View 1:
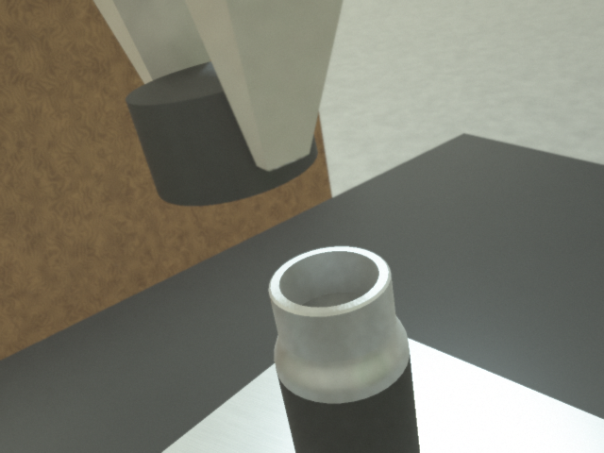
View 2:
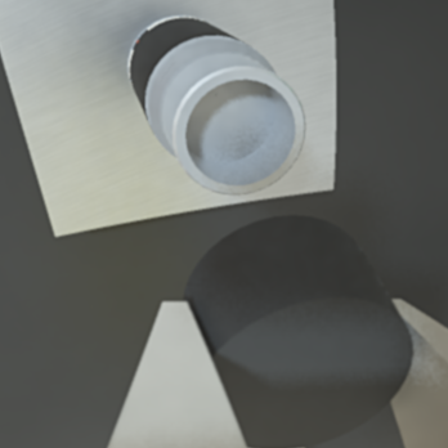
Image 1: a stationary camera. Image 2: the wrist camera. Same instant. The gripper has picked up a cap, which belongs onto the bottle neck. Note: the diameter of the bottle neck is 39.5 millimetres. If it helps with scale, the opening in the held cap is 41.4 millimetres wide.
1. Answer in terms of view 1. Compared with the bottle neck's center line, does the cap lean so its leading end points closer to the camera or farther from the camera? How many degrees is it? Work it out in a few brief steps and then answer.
If it were straight, the cap would be seen about 69° from end-on
It's seen about 71° from end-on
Its rear end leans 71 - 69 = 2° farther from the camera, so its leading end points closer to the camera
Final answer: closer, 2°
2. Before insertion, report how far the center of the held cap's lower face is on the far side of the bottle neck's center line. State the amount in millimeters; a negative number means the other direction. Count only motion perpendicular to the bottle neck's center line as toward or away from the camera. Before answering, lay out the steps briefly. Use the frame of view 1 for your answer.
View 1: leading end at (238, 170), bottle neck at (328, 277)
View 2: leading end at (278, 298), bottle neck at (242, 134)
Let g be the gap along the axis, d the offset away from view 1's camera, and s the offset to the right in view 1
s ≈ -20.2 mm
In view 1 it looks 32.8 mm out along the axis: 0.84 g + 0.54 d + 0.03 s = 32.8
In view 2 it looks 33.9 mm out along the axis: 0.45 g - 0.86 d - 0.26 s = 33.9
Solving: g = 45.8 mm, d = -9.4 mm
Final answer: -9.4
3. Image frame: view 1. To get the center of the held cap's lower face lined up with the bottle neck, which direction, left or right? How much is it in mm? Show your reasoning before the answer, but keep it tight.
Leading end at (238, 170), bottle neck at (328, 277)
Gap along the axis ≈ 45.7 mm
Pushed straight on, it lands at (268, 306)
Its miss has a component of 64.4 px left
Scale that way ≈ 3.19 px/mm
Offset = 64.4 / 3.19 = 20.2 mm
Final answer: right, 20.2 mm
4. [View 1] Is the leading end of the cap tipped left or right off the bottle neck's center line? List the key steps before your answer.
Leading end at (238, 170)
20 mm back along its center line: (218, 99)
If it were straight, that would be at (221, 99)
The difference has a component of 4.0 px left
At about 3.87 px/mm, that's 4.0 / 3.87 = 1.0 mm
Its rear end leans asin(1.0 / 20) = 3° that way, so its leading end points right
Final answer: right
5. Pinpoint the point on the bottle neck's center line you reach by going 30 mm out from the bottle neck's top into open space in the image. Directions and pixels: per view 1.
(314, 193)
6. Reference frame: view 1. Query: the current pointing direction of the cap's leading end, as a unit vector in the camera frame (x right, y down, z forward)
[0.22, 0.88, 0.42]
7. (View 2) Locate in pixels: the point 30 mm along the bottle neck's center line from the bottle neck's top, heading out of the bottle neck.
(279, 180)
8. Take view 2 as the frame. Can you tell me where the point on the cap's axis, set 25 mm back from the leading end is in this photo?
(307, 381)
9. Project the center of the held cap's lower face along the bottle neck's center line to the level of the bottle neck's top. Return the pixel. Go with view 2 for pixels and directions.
(228, 203)
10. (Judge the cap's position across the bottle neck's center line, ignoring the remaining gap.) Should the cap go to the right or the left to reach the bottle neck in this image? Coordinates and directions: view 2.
The right
